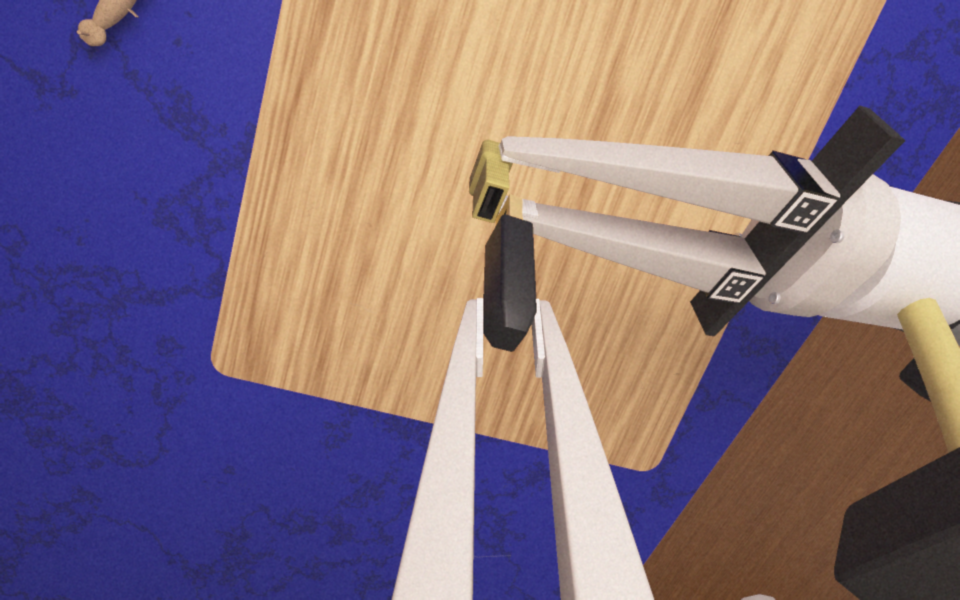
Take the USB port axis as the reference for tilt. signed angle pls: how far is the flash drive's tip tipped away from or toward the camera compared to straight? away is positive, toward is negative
-4°
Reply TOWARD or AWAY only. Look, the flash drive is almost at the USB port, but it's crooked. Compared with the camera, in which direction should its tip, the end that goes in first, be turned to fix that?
AWAY
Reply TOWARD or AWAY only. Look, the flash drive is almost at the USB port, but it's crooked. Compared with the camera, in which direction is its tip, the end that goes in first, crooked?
TOWARD
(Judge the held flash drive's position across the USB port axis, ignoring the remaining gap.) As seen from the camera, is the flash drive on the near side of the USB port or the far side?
far
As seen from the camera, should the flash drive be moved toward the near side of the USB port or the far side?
near
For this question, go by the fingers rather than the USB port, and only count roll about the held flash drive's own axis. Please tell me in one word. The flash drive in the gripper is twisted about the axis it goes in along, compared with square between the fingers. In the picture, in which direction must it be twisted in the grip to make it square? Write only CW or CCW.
CCW
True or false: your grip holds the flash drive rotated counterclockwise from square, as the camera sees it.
False
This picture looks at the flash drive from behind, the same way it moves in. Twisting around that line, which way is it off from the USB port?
Clockwise.
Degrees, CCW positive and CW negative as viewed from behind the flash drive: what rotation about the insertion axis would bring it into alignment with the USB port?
3°
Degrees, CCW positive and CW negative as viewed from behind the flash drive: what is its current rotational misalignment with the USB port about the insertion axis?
-3°
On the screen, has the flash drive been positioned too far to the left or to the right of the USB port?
It has been positioned too far to the right.
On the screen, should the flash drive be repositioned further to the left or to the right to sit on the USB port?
It should be repositioned further to the left.
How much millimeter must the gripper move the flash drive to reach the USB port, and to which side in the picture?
5.8 mm to the left
